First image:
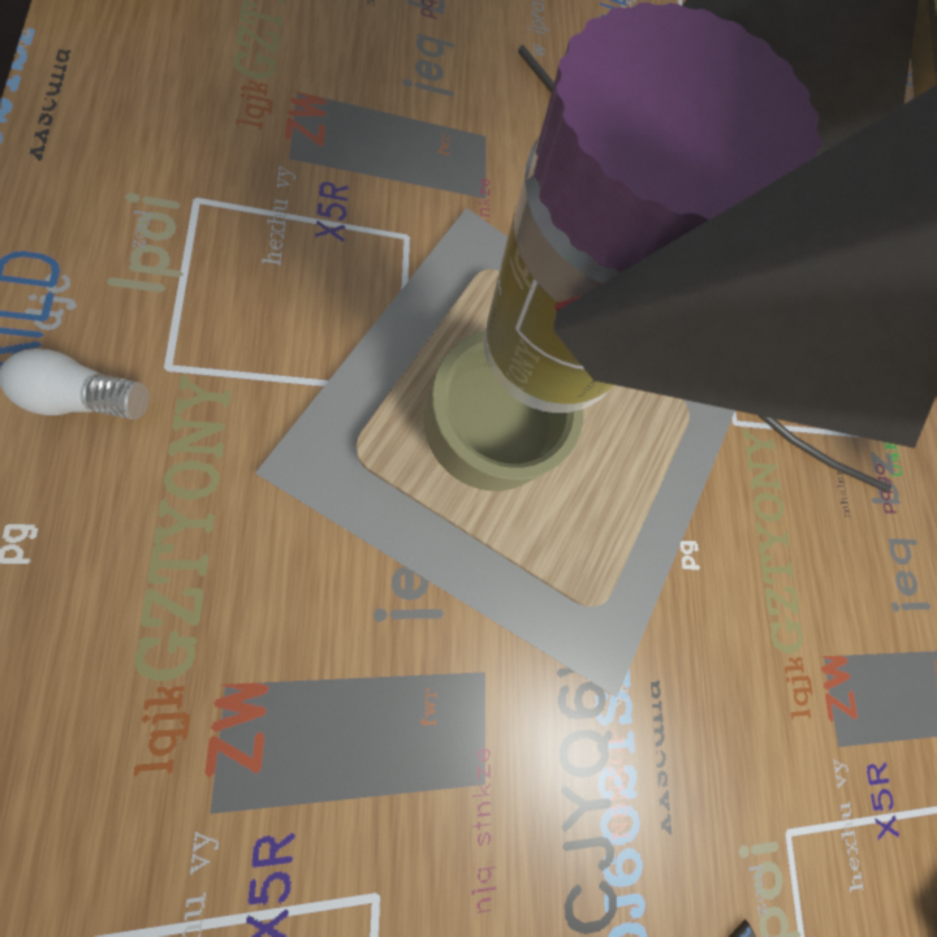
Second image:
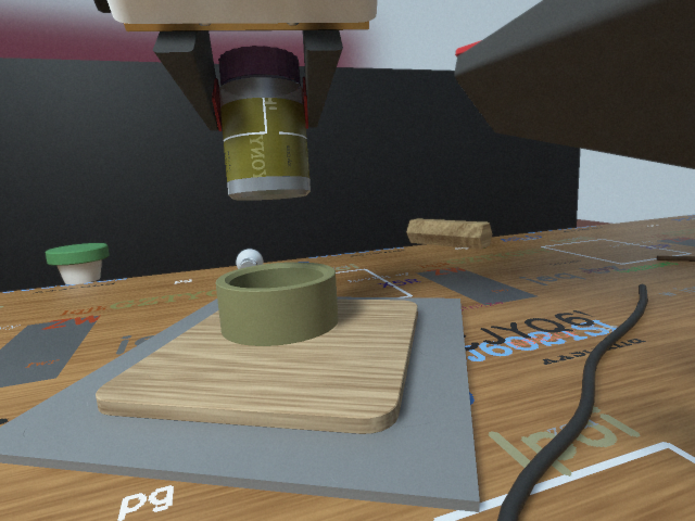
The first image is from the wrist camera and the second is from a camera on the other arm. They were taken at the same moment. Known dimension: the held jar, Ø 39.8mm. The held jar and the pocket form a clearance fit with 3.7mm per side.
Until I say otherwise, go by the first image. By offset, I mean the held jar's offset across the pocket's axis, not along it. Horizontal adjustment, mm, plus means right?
1.1 mm
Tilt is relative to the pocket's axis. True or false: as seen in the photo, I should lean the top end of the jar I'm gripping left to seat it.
False
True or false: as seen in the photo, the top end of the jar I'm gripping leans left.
True
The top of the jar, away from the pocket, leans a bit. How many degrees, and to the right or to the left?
7° to the left
